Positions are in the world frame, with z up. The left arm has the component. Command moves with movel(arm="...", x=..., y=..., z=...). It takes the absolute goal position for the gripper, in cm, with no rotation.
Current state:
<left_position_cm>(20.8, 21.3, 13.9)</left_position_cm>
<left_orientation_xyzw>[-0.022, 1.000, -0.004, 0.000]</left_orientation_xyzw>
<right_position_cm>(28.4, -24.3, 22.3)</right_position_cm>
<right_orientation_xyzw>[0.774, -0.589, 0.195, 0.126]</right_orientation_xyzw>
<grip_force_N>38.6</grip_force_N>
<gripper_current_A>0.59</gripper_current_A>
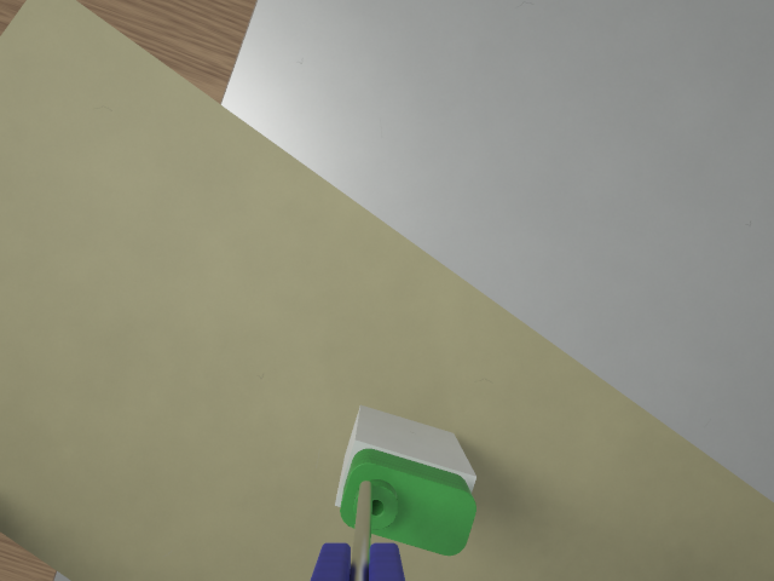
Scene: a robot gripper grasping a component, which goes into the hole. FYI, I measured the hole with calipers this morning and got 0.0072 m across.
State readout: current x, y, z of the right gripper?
(28.4, -24.3, 22.3)
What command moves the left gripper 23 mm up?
movel(arm="left", x=20.8, y=21.3, z=16.2)
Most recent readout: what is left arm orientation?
[-0.022, 1.000, -0.004, 0.000]
